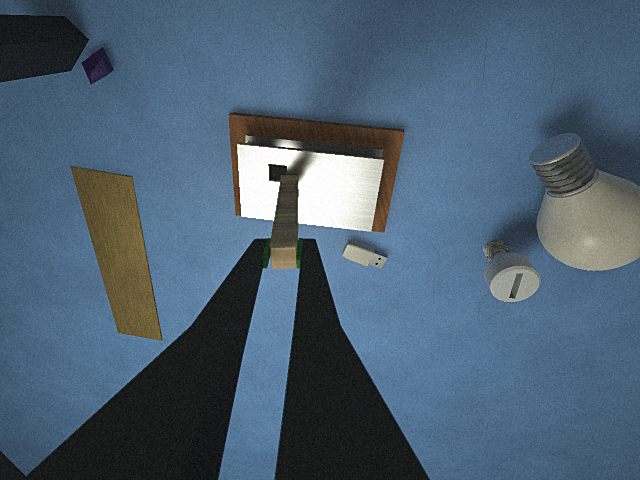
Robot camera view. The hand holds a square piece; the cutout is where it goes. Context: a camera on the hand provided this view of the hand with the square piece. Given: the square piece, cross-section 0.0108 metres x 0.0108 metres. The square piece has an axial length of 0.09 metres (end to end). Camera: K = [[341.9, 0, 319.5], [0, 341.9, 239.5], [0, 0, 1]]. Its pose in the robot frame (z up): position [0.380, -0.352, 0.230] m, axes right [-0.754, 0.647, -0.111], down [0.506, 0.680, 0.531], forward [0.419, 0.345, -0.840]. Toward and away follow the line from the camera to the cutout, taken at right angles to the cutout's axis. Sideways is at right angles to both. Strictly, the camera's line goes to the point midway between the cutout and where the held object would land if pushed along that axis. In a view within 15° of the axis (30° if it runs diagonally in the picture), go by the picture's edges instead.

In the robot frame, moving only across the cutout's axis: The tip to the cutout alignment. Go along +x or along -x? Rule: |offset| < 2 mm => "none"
+x
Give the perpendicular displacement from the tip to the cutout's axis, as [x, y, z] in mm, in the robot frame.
[3.3, -9.2, 0.0]
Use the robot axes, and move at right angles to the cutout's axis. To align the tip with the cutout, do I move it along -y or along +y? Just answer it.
-y
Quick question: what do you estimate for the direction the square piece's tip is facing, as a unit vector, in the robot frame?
[0.16, -0.06, -0.99]
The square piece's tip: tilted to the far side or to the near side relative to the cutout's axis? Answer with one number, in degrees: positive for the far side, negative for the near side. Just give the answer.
+8
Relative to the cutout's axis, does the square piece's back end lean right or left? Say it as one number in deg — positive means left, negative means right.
-6
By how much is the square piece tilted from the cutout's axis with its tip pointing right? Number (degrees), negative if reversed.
-6
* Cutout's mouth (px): (277, 173)
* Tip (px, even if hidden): (290, 183)
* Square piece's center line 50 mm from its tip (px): (287, 216)
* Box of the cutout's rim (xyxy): [268, 164, 286, 182]
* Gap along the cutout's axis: 4 mm
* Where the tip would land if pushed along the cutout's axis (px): (291, 181)
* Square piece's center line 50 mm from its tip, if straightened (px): (271, 221)
